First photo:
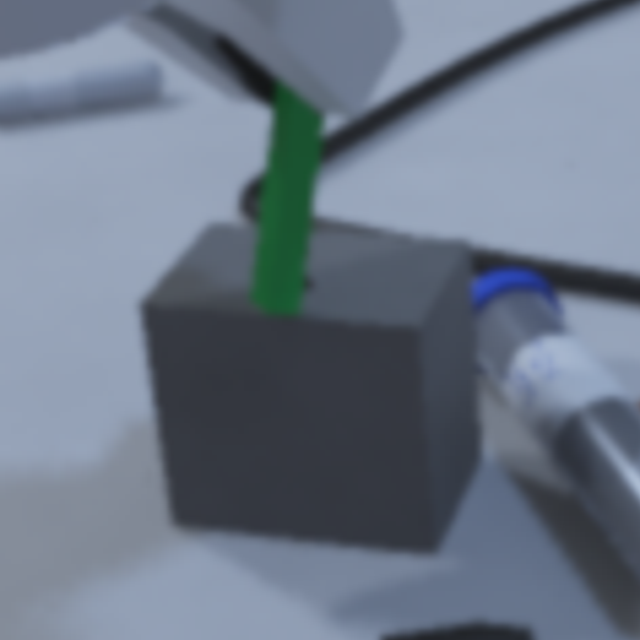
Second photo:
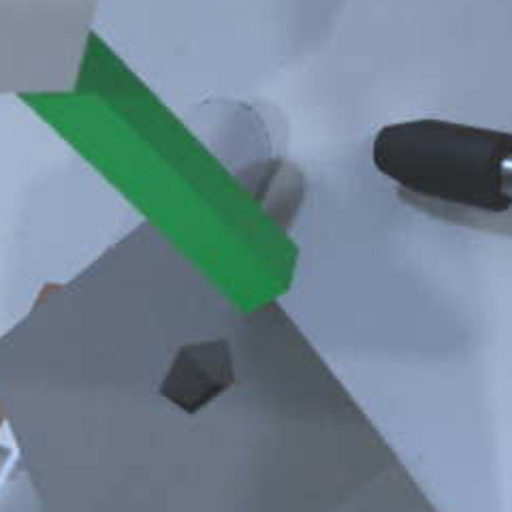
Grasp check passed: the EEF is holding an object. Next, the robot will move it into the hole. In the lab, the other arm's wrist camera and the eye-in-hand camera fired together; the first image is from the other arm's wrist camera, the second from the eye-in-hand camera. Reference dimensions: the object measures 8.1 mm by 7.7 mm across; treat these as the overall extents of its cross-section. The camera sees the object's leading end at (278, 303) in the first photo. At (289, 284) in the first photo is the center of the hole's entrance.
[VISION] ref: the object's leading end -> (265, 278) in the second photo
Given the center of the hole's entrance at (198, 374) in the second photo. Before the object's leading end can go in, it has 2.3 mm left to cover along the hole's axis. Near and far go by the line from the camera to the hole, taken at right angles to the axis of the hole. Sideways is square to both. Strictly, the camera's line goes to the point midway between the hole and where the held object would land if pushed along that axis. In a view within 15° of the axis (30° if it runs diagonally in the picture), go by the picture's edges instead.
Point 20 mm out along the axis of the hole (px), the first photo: (277, 166)
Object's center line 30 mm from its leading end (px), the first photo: (301, 115)
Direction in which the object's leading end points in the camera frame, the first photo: [-0.15, 0.95, 0.29]
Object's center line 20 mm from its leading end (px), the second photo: (126, 137)
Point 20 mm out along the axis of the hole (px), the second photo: (80, 251)
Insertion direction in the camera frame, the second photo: [0.58, 0.53, 0.62]
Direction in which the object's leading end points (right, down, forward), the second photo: [0.69, 0.57, 0.45]
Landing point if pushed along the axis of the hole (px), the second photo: (275, 292)
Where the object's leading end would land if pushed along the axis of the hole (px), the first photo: (279, 317)
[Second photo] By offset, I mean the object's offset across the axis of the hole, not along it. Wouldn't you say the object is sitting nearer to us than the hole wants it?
No
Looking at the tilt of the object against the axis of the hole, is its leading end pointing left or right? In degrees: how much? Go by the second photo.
Right, 4°
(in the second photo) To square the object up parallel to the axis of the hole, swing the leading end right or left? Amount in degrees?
Left, 4°
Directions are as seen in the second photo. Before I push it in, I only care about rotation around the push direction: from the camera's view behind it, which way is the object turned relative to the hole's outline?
Clockwise
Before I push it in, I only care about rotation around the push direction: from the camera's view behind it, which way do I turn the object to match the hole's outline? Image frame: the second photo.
Counterclockwise
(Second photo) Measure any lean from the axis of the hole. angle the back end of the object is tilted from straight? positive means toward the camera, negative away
-11°
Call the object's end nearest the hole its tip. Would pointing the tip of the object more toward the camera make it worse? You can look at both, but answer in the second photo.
Yes
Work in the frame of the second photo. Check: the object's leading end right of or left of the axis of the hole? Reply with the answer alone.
Right
